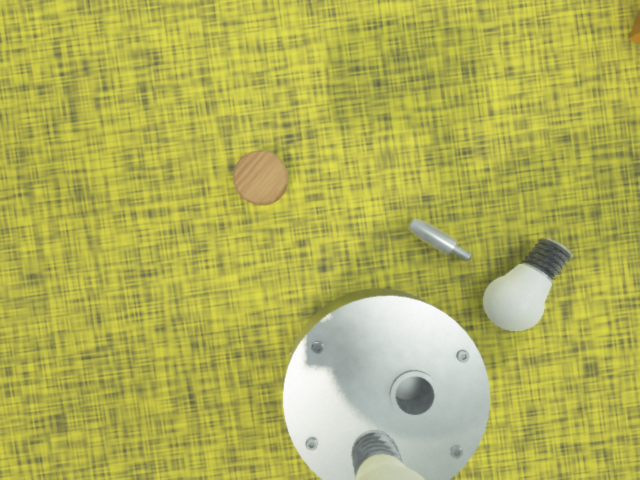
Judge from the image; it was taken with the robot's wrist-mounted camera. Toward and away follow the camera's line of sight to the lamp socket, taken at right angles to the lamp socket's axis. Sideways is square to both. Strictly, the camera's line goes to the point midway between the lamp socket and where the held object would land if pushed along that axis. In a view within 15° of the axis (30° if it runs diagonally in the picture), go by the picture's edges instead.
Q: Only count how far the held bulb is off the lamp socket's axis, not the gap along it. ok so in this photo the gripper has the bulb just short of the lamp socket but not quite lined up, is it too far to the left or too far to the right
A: too far to the left
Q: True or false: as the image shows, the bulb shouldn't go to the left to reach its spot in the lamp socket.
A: True
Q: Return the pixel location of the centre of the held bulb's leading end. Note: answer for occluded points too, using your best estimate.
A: (374, 451)
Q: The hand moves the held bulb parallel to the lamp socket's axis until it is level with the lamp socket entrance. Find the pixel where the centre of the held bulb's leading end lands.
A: (361, 403)
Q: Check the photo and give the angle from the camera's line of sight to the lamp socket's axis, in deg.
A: 26 degrees
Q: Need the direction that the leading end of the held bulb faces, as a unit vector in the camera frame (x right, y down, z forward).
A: [-0.01, -0.01, 1.00]
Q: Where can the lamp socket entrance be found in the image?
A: (414, 395)
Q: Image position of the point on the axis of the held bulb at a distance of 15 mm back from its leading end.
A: (381, 476)
